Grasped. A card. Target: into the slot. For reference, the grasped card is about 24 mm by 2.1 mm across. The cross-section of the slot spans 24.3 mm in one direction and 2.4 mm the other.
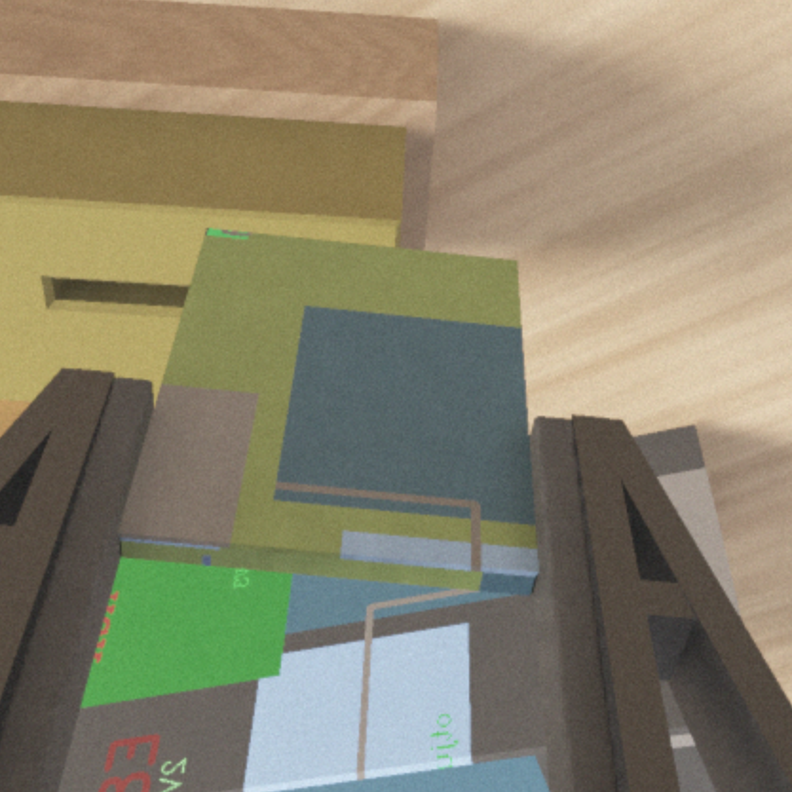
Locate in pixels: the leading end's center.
[361, 254]

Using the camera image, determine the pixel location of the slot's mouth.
[187, 301]

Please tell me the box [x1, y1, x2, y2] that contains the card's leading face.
[207, 226, 517, 281]

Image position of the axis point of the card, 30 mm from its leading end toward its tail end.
[331, 541]

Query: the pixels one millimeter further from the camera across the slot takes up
8.9

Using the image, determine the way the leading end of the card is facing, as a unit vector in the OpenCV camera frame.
[0.04, -0.67, 0.74]

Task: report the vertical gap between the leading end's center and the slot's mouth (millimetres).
8 mm

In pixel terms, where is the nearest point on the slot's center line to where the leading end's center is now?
[171, 360]

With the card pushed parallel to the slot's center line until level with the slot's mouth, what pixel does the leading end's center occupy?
[367, 197]

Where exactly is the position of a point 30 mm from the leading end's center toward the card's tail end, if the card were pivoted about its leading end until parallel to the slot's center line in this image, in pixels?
[335, 541]

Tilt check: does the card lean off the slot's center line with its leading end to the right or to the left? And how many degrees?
0°

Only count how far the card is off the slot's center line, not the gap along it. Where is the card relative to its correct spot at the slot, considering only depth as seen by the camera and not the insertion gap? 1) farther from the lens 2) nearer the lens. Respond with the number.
2

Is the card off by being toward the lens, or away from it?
Toward the lens, 14 mm.

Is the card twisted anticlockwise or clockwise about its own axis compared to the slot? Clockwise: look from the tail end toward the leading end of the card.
clockwise

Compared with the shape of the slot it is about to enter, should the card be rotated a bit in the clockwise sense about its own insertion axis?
No

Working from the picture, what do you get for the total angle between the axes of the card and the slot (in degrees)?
0°
